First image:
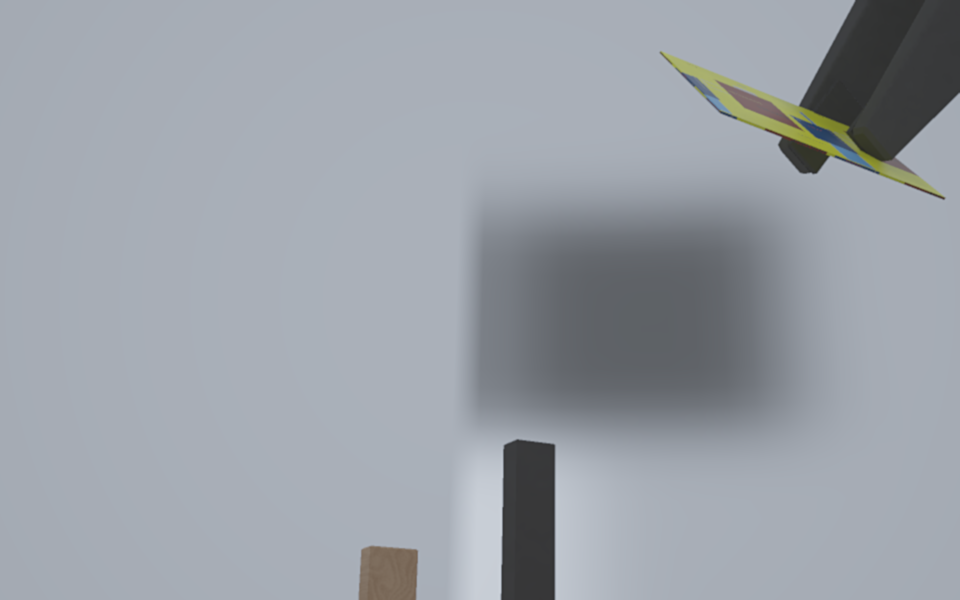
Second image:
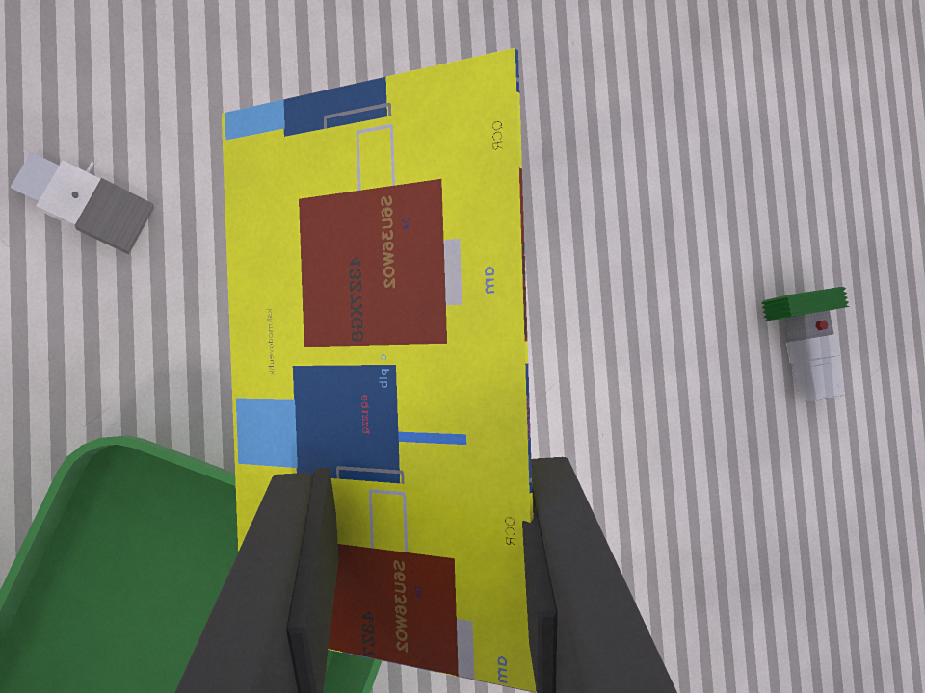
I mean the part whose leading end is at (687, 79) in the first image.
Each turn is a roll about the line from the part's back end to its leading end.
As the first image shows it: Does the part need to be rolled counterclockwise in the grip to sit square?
yes
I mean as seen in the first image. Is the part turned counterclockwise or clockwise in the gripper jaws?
clockwise
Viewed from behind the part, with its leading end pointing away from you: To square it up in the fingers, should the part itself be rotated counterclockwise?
no
